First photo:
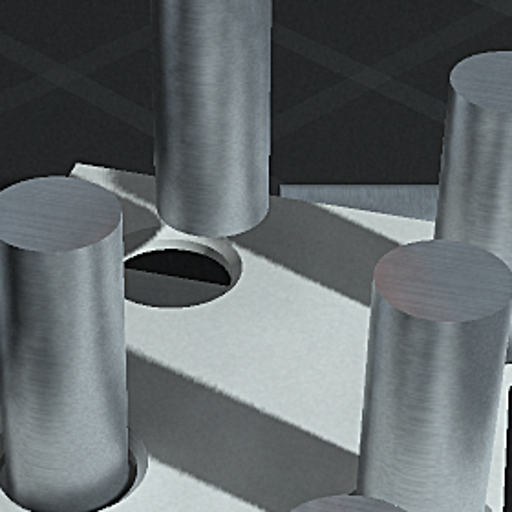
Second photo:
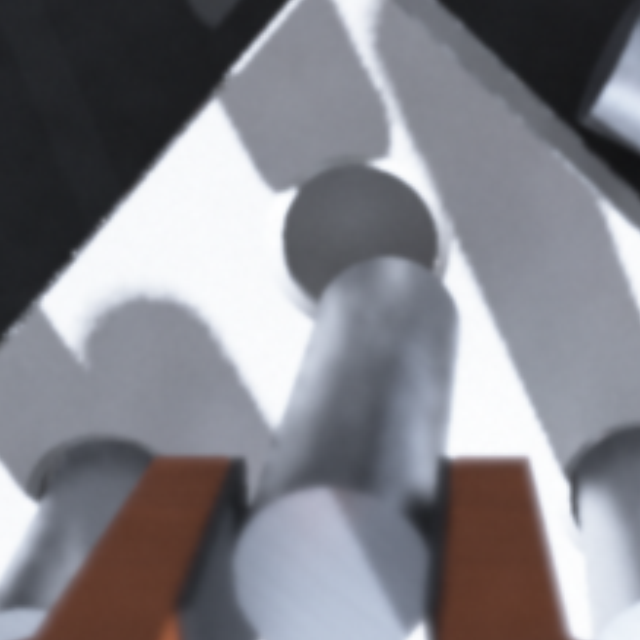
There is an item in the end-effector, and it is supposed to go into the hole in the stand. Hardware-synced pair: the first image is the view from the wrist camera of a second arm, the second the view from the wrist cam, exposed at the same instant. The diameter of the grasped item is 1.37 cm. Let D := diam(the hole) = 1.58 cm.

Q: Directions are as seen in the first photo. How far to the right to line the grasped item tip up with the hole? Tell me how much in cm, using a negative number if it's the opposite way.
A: -0.52

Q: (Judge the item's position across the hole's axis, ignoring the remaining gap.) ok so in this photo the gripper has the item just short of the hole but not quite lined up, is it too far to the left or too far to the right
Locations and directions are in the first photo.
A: too far to the right

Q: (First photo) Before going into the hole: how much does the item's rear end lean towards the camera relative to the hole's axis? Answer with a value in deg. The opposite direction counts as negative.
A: 1

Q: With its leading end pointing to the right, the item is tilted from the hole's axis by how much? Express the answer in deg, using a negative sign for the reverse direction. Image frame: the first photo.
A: 1

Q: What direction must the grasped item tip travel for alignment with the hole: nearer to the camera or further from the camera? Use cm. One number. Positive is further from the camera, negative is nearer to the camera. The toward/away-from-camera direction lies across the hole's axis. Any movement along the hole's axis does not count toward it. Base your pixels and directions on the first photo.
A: 0.24
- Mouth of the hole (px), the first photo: (170, 265)
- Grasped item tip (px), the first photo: (212, 205)
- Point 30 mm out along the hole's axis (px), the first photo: (169, 52)
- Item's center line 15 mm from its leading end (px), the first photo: (211, 97)
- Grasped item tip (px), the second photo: (389, 328)
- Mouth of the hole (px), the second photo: (358, 247)
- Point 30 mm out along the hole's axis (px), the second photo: (330, 359)
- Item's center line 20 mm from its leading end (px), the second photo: (370, 412)
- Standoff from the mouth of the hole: 1.06 cm
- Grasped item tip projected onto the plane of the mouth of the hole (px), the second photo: (395, 290)
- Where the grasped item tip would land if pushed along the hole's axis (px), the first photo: (211, 277)
